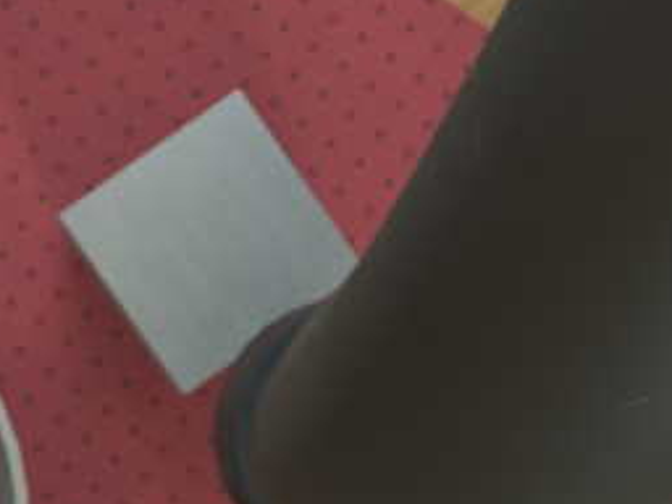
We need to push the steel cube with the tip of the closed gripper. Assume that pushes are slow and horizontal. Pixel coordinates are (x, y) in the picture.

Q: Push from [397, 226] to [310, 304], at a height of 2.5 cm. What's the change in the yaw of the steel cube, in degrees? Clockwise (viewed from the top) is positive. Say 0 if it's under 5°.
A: 30
